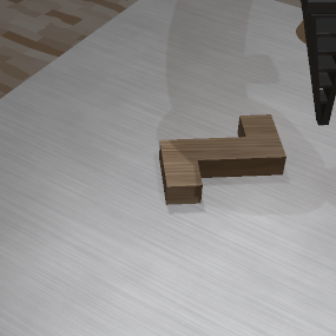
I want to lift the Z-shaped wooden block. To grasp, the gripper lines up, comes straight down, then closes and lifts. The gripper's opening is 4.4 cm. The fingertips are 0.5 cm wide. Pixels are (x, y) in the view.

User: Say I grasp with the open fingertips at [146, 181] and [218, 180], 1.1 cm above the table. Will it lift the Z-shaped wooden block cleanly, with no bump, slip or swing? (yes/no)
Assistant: yes
